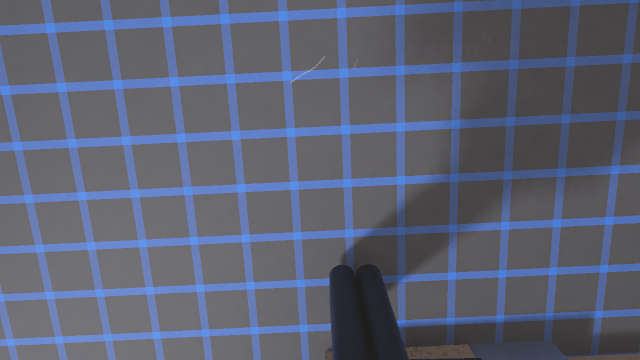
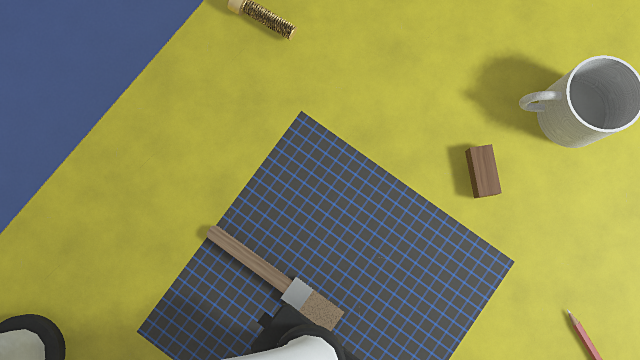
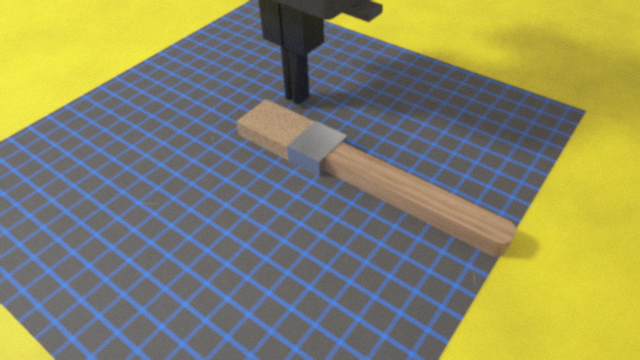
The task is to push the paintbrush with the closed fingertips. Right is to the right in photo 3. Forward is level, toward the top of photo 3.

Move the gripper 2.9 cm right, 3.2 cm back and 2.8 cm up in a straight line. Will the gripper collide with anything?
No.
